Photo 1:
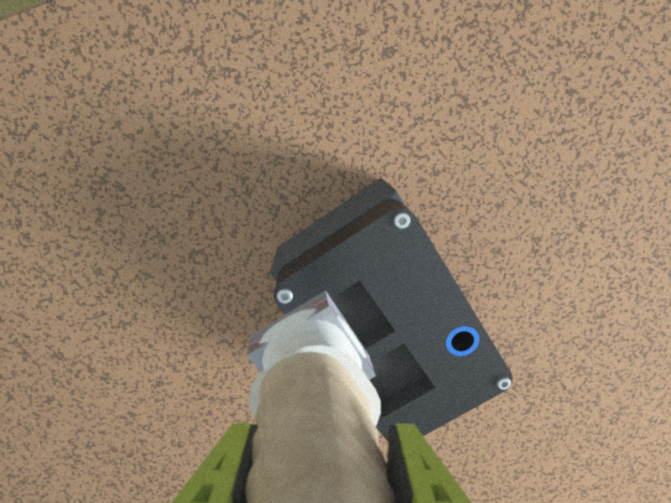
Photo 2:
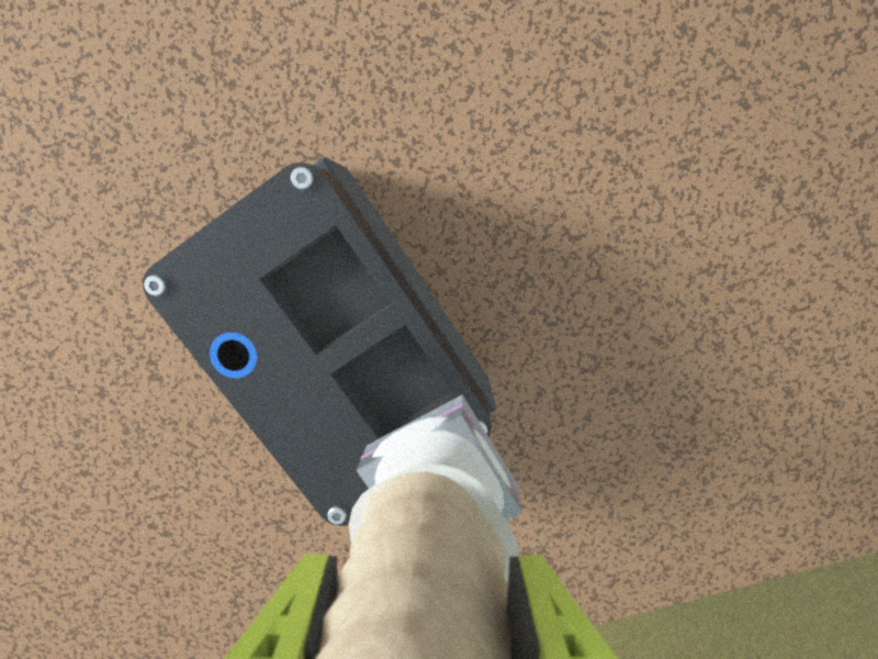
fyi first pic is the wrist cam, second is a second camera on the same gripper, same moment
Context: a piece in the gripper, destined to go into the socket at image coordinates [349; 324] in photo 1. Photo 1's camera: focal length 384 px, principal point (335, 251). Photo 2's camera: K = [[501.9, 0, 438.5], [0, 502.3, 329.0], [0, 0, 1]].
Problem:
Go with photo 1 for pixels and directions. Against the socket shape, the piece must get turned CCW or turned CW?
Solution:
CCW
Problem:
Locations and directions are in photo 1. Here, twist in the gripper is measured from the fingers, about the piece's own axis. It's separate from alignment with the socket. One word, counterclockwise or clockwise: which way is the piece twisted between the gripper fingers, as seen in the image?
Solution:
counterclockwise
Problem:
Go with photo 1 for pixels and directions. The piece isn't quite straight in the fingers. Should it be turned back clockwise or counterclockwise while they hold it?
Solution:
It should be turned back clockwise, 32.0 degrees.
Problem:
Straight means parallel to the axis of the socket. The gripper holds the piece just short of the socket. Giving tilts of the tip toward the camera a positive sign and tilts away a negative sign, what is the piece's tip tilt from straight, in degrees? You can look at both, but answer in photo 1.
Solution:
-1.8°
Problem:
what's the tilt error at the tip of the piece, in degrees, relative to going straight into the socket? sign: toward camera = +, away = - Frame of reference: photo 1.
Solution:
-1.8°
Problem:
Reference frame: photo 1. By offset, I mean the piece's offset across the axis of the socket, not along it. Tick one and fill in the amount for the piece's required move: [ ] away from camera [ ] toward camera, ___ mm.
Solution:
Away from camera, 11.4 mm
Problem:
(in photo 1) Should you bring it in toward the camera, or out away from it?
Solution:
Out away from it
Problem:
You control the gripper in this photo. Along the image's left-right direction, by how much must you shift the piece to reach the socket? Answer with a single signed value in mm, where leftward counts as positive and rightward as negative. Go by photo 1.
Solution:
-15.0 mm
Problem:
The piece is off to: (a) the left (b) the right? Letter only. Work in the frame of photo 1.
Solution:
a
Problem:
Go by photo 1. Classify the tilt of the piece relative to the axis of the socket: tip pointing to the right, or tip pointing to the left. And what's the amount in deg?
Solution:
3.0 degrees left
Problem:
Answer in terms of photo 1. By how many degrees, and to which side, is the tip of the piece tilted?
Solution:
3.0° to the left
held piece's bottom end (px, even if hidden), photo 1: (311, 343)
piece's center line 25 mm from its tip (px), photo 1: (315, 389)
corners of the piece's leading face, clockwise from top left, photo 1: (254, 333), (324, 291), (365, 352), (298, 391)
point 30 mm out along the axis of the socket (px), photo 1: (356, 366)
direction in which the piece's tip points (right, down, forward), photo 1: [-0.10, -0.28, 0.95]
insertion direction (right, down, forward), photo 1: [-0.05, -0.32, 0.95]
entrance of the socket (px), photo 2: (393, 386)
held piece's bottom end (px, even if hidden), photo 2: (442, 462)
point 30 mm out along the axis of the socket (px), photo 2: (381, 424)
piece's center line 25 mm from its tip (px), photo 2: (436, 522)
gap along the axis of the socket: 30.4 mm
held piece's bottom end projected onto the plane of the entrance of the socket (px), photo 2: (443, 417)
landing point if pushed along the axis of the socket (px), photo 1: (311, 303)
